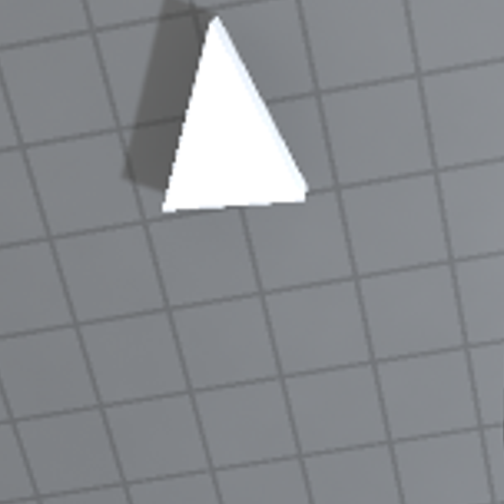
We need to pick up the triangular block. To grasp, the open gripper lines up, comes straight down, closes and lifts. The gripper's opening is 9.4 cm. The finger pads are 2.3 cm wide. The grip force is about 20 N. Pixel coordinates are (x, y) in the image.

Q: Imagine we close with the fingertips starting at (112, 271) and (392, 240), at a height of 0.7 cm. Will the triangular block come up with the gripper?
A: No
